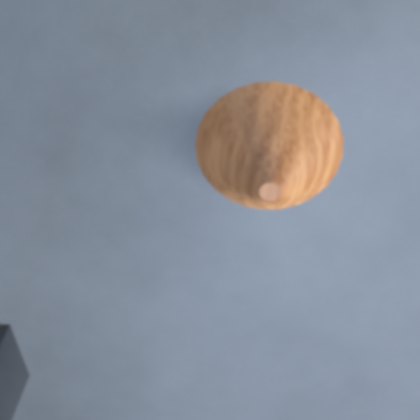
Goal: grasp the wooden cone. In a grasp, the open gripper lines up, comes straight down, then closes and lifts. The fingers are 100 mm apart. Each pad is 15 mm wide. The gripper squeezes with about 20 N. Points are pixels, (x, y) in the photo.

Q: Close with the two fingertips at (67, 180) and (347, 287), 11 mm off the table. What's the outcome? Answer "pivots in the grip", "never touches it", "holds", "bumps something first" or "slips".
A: never touches it
